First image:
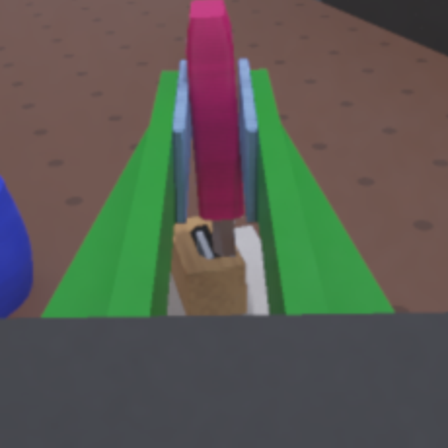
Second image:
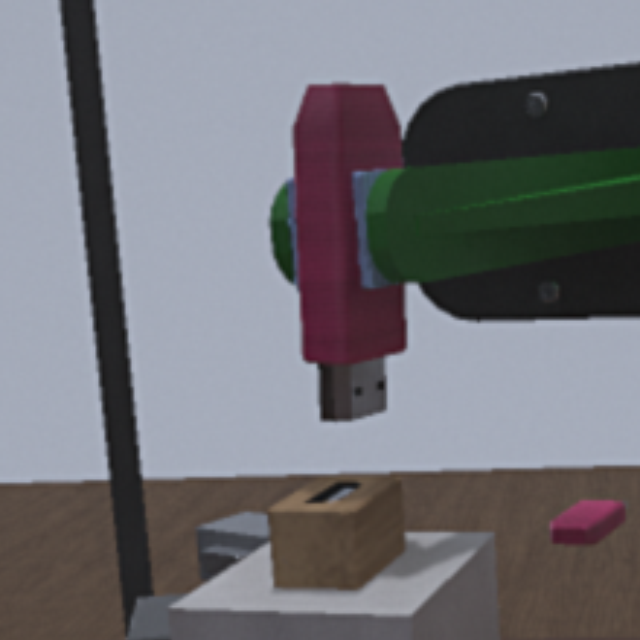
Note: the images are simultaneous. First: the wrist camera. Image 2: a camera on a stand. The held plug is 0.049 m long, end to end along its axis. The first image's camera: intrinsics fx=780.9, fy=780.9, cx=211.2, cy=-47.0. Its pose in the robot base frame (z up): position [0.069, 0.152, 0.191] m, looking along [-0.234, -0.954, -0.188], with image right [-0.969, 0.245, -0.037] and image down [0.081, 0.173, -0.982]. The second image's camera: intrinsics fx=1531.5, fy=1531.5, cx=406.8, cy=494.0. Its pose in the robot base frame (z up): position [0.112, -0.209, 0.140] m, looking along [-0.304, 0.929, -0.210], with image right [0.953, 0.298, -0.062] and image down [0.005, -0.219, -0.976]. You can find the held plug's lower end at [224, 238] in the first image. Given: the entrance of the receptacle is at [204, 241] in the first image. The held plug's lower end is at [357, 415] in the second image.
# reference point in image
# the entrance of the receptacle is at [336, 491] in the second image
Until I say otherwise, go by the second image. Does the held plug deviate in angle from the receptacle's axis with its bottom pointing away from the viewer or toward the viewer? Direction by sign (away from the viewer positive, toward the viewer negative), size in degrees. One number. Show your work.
If it were straight, the held plug would be seen about 81° from end-on
It's seen about 80° from end-on
Its rear end leans 81 - 80 = 1° toward the viewer, so its bottom points away from the viewer
Answer: 1
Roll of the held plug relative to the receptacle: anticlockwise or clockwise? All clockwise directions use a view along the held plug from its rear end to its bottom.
clockwise
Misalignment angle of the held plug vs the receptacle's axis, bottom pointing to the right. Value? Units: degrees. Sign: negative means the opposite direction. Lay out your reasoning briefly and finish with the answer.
Bottom at [357, 415]
30 mm back along its center line: [351, 217]
If it were straight, that would be at [344, 217]
The difference has a component of 6.9 px to the right
At about 6.7 px/mm, that's 6.9 / 6.7 = 1.0 mm
Its rear end leans asin(1.0 / 30) = 2° that way, so its bottom points to the left
Answer: -2
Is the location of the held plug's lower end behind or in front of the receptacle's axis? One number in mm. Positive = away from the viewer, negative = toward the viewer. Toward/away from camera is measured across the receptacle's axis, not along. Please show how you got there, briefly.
The second image: bottom at [357, 415], receptacle at [336, 491]
The first image: bottom at [224, 238], receptacle at [204, 241]
Let g be the gap along the axis, d the offset away from the second image's camera, and s the offset to the right in the second image
s ≈ 4.0 mm
In the second image it looks 11.5 mm out along the axis: 0.98 g + 0.21 d = 11.5
In the first image it looks 0.4 mm out along the axis: 0.86 g - 0.43 d - 0.28 s = 0.4
Solving: g = 8.7 mm, d = 14.0 mm
Answer: 14.0
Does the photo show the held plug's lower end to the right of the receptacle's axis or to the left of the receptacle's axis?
right
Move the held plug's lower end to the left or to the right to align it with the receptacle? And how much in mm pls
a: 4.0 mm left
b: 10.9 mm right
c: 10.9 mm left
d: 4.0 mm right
a
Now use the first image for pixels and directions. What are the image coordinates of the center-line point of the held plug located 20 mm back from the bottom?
[217, 147]
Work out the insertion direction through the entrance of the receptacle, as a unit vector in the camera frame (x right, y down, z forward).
[0.04, 0.98, 0.19]
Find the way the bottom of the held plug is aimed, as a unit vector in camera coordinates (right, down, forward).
[0.07, 0.98, 0.20]
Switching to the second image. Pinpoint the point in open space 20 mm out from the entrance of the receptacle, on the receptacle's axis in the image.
[326, 355]
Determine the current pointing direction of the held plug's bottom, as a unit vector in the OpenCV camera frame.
[0.03, 0.98, 0.22]
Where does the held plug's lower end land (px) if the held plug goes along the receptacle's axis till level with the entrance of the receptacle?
[361, 471]
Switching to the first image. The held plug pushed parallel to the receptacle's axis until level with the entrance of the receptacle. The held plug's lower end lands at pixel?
[226, 277]
